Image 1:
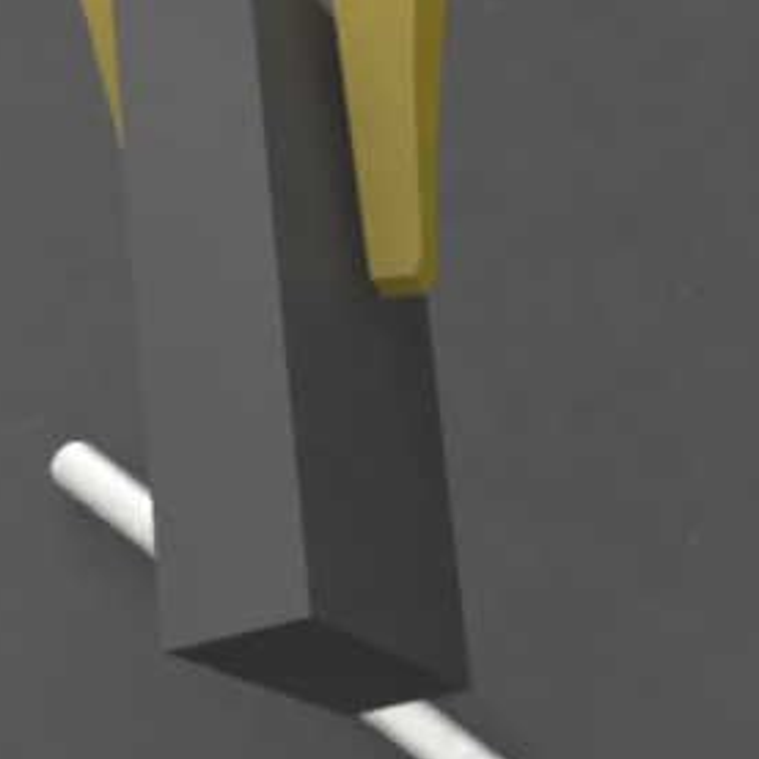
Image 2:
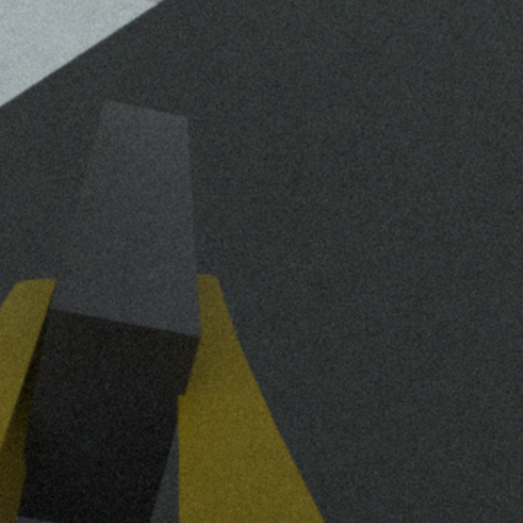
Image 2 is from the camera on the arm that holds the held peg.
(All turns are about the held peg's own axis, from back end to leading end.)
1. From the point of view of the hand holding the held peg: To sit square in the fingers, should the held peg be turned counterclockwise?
yes
